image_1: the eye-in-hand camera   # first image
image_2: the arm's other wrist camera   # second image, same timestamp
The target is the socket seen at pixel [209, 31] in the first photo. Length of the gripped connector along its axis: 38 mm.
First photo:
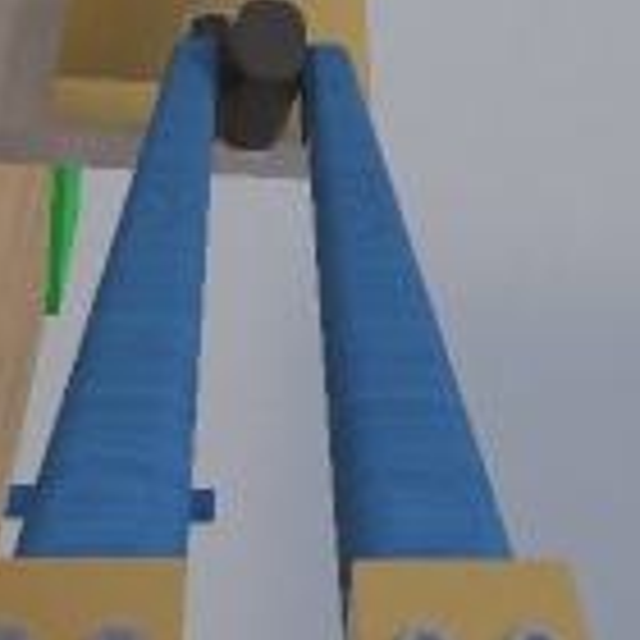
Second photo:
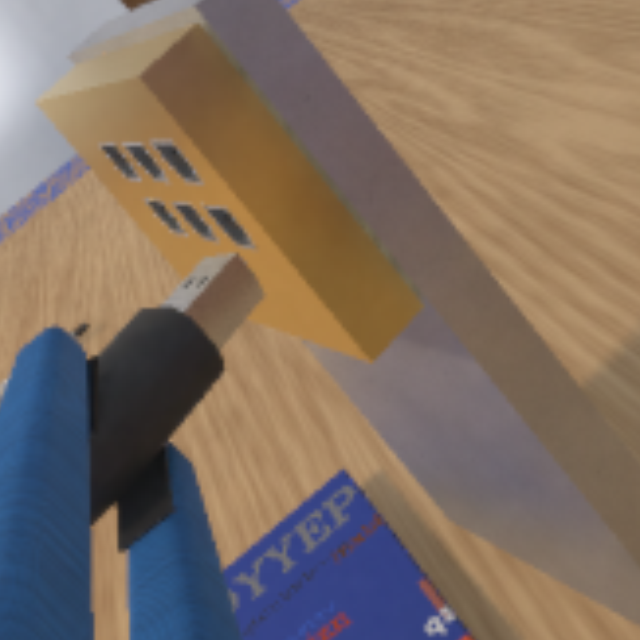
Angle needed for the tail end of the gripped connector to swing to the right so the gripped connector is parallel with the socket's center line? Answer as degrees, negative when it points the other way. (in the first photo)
-3
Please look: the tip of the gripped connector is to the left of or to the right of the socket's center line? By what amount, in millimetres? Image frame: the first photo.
8.2 mm right
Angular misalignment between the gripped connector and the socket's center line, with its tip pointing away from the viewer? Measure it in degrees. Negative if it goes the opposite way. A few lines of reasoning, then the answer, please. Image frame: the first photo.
Tip at (240, 136)
30 mm back along its center line: (263, 62)
If it were straight, that would be at (258, 22)
The difference has a component of 35.6 px toward the viewer
At about 5.31 px/mm, that's 35.6 / 5.31 = 6.7 mm
Its tail end leans asin(6.7 / 30) = 13° that way, so its tip points away from the viewer
Final answer: 13
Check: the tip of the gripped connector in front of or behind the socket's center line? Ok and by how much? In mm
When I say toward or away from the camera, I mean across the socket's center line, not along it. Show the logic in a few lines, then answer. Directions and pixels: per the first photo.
The first photo: tip at (240, 136), socket at (209, 31)
The second photo: tip at (237, 274), socket at (230, 227)
Let g be the gap along the axis, d the offset away from the first photo's camera, and s the offset to the right in the first photo
s ≈ 8.2 mm
In the first photo it looks -16.8 mm out along the axis: 0.63 g + 0.78 d - 0.02 s = -16.8
In the second photo it looks 3.8 mm out along the axis: 0.96 g + 0.25 d - 0.11 s = 3.8
Solving: g = 13.2 mm, d = -32.0 mm
Final answer: 32.0 mm in front
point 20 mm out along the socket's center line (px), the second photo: (147, 310)
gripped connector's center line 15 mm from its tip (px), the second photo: (167, 355)
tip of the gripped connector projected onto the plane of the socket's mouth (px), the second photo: (302, 208)
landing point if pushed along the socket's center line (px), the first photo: (234, 180)
